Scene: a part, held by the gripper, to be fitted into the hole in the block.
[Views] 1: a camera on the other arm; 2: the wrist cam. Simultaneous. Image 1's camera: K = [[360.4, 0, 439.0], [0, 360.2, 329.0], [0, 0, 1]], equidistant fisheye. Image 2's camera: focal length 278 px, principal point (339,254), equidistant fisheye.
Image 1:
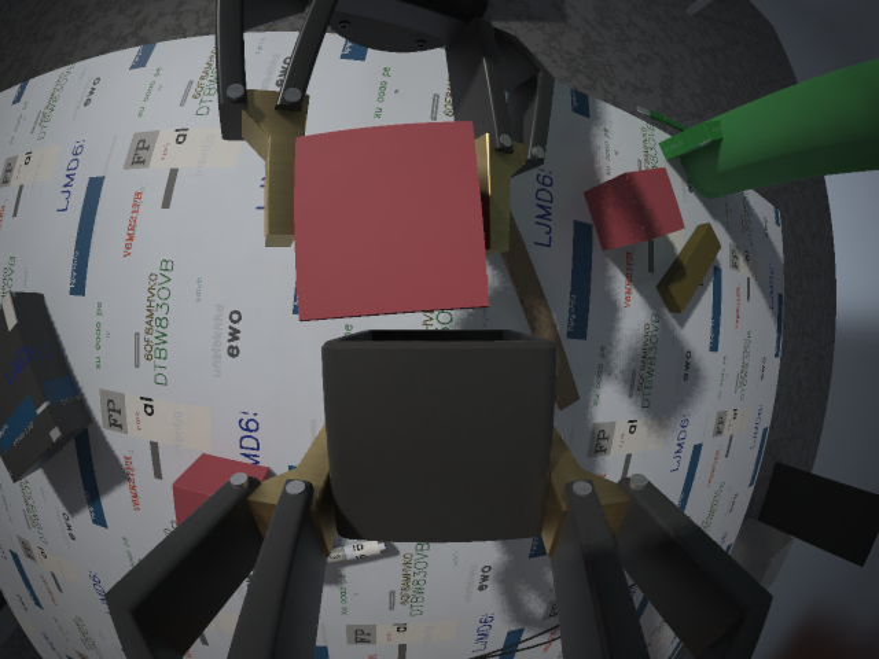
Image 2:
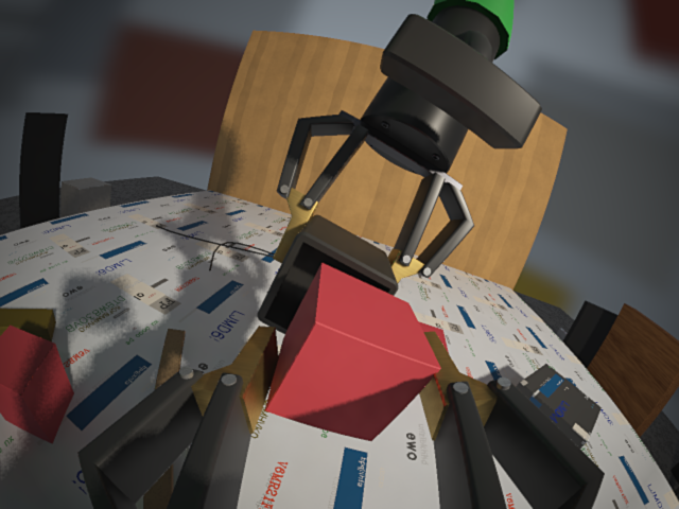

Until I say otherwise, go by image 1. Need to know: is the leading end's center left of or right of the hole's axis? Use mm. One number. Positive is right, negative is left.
-11.1

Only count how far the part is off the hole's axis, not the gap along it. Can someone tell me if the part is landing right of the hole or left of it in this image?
It's landing left of it.

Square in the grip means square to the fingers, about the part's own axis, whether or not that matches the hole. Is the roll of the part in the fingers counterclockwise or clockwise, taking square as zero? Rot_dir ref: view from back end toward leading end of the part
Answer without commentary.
clockwise

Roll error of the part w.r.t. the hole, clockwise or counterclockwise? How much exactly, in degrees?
2° counterclockwise

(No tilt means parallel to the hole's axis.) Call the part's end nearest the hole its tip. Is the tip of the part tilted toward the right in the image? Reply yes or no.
yes

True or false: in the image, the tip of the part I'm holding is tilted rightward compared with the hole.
True
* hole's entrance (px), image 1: (437,334)
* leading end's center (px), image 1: (398,312)
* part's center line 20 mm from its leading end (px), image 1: (393,243)
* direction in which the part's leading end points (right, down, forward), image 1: [0.07, 1.00, 0.06]
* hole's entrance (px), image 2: (324,304)
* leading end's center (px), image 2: (344,322)
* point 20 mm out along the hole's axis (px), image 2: (319,327)
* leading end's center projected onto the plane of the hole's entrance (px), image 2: (344,315)
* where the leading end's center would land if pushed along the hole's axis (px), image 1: (398,334)

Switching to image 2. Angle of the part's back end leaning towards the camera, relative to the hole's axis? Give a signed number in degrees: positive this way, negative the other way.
-1

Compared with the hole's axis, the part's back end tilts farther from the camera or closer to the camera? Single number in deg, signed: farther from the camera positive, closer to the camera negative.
1

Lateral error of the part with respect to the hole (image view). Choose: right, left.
Right

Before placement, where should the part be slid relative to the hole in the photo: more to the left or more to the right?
It should be slid more to the left.
